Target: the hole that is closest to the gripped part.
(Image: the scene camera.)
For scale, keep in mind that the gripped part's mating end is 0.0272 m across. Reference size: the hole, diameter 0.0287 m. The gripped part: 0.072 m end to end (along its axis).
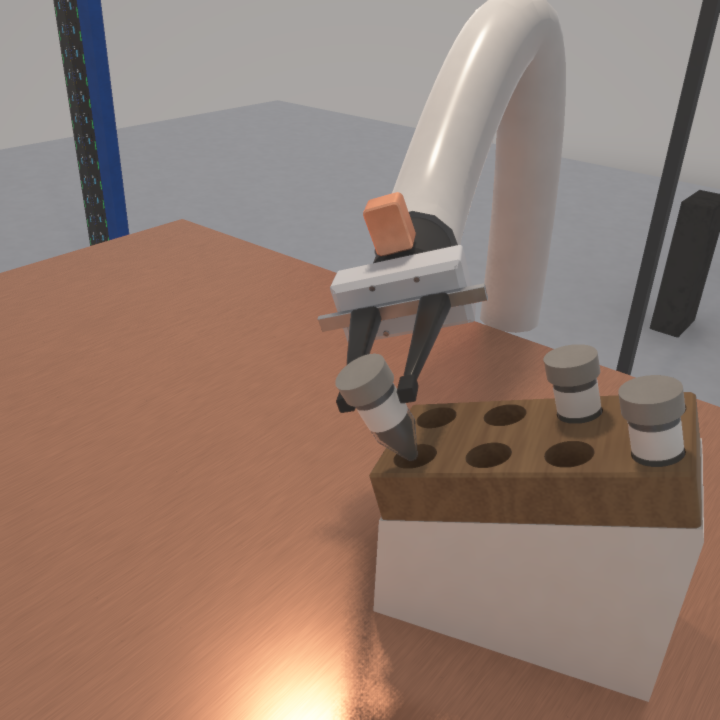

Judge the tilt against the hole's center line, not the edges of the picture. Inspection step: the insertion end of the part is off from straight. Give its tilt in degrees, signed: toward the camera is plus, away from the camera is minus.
-6.8°
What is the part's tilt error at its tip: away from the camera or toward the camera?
The tip is off by 6.8° away from the camera.
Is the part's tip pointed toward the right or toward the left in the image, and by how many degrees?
Toward the right, 13.7°
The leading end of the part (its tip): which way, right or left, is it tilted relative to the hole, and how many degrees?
Right, 13.7°
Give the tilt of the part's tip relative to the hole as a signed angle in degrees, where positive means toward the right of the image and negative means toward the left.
+13.7°
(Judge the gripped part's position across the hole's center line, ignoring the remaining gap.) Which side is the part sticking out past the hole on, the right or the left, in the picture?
left
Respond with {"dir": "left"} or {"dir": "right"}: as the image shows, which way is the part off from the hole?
{"dir": "left"}
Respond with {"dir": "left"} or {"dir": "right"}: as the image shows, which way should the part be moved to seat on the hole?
{"dir": "right"}
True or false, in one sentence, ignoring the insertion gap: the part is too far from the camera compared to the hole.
False, it is not too far from the camera.
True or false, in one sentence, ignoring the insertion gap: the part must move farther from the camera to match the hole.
True, it must move farther from the camera.
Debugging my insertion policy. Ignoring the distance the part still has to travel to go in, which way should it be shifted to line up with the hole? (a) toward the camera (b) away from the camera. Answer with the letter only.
b
